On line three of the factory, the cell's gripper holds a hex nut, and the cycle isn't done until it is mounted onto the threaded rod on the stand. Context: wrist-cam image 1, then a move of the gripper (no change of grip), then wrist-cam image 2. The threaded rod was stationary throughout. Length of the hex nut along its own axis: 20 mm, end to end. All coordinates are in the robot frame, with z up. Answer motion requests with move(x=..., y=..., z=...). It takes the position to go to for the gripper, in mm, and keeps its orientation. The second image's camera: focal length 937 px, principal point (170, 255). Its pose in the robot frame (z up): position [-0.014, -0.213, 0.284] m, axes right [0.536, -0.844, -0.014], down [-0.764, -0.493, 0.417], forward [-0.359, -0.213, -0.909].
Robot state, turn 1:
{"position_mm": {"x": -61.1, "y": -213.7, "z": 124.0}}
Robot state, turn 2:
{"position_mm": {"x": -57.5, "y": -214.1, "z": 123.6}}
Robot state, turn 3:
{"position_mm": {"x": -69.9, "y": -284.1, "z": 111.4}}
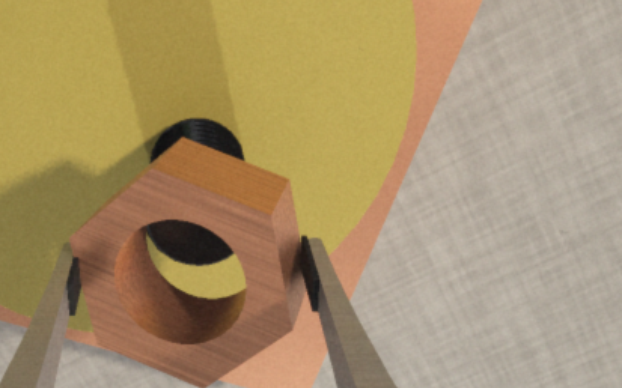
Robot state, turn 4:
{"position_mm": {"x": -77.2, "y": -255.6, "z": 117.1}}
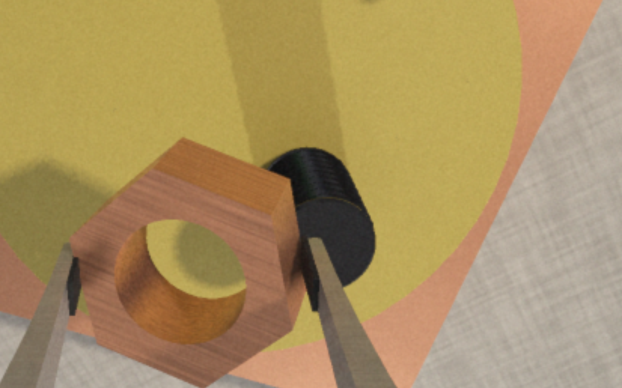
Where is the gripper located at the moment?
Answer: {"x": -77.2, "y": -255.6, "z": 117.1}
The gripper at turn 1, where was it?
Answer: {"x": -61.1, "y": -213.7, "z": 124.0}
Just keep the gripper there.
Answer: move(x=-77.2, y=-255.6, z=117.1)
